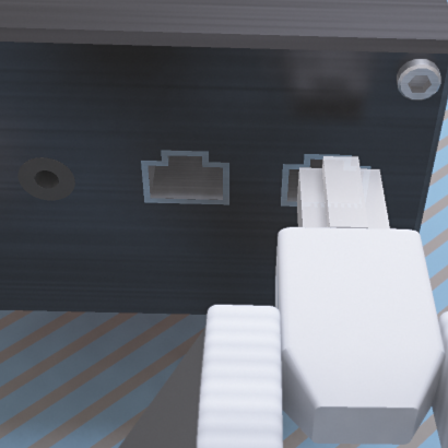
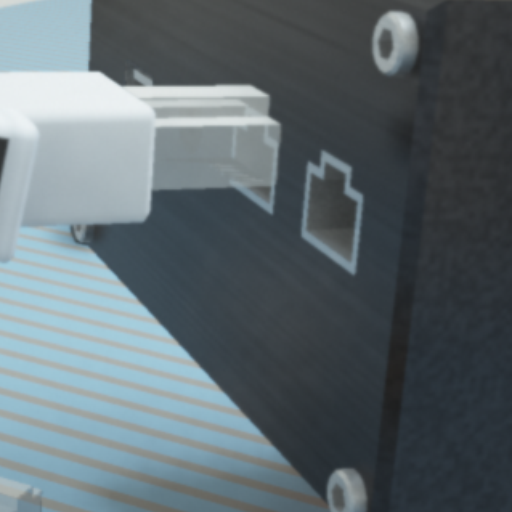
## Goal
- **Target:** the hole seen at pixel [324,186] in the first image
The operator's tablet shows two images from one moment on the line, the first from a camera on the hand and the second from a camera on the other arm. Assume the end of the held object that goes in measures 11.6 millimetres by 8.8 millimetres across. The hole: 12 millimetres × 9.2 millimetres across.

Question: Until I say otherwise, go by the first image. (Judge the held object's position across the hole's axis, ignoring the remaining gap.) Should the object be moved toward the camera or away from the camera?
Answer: away from the camera
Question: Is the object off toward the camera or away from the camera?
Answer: toward the camera
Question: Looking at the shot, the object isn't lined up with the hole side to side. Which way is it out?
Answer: Right
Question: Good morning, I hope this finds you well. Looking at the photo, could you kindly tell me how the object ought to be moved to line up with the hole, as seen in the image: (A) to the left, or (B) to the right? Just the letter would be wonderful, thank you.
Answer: A
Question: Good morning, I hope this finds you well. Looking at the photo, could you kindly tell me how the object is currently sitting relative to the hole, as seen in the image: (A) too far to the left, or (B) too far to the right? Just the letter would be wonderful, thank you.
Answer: B
